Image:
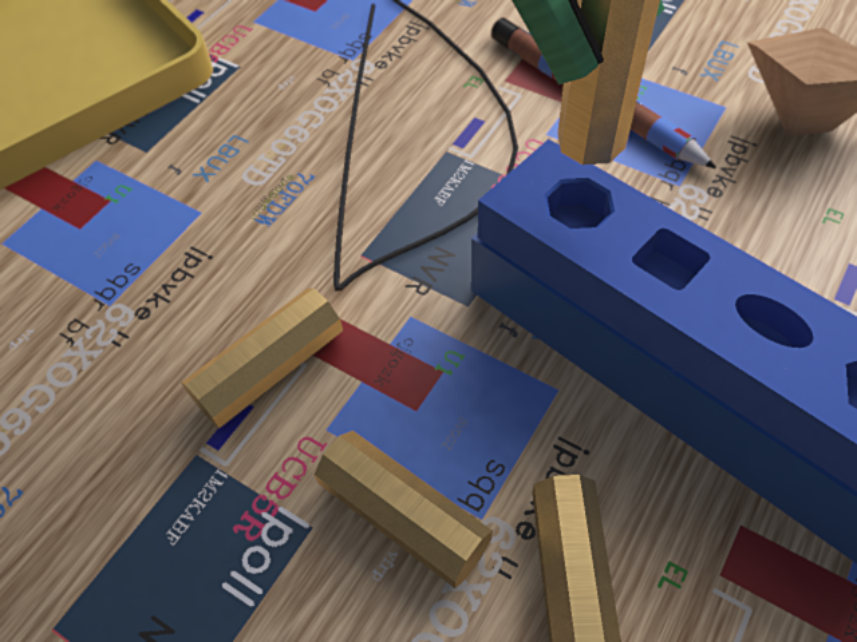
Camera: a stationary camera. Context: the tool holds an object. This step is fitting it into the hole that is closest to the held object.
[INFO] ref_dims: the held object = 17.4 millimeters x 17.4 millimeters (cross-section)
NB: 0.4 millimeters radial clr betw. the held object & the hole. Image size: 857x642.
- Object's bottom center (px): (591, 140)
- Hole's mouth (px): (579, 202)
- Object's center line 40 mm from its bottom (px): (614, 12)
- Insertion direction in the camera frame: [0.04, 0.55, 0.84]
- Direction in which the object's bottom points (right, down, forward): [0.04, 0.54, 0.84]
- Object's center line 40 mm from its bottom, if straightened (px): (613, 11)
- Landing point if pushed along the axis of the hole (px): (580, 203)
